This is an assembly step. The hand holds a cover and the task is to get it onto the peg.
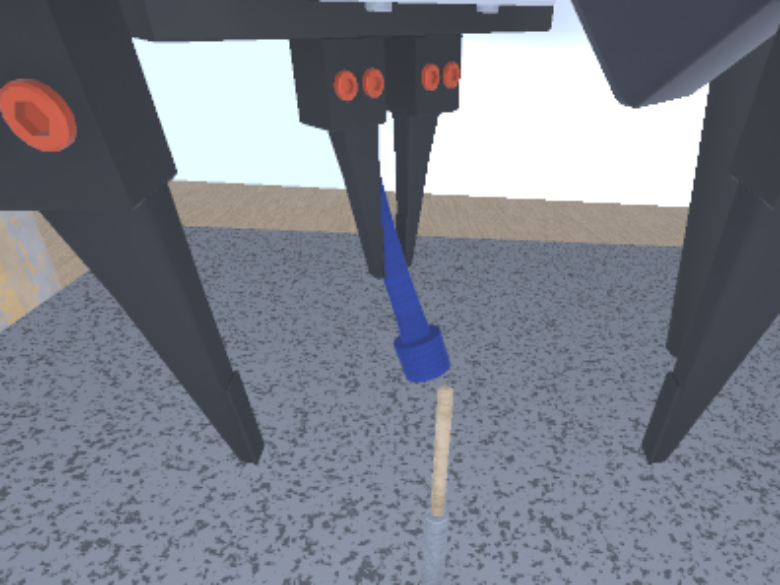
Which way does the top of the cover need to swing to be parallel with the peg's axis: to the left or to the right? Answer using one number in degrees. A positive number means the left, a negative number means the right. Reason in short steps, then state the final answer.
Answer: Bottom at [428, 370]
30 mm back along its center line: [399, 287]
If it were straight, that would be at [431, 285]
The difference has a component of 32.1 px to the left
At about 3.23 px/mm, that's 32.1 / 3.23 = 9.9 mm
Its top leans asin(9.9 / 30) = 19° that way, so its bottom points to the right
Answer: -19
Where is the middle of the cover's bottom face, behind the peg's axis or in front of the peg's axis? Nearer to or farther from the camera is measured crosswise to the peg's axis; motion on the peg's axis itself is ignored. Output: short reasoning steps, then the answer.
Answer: Bottom at [428, 370], peg at [445, 387]
Gap along the axis ≈ 3.6 mm
Pushed straight on, it lands at [427, 379]
Its miss has a component of 6.7 px away from the viewer
Scale that way ≈ 1.47 px/mm
Offset = 6.7 / 1.47 = 4.6 mm
Answer: behind
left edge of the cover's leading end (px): [405, 376]
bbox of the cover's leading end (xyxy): [405, 358, 450, 383]
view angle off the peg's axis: 59°
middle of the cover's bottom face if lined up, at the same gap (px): [446, 378]
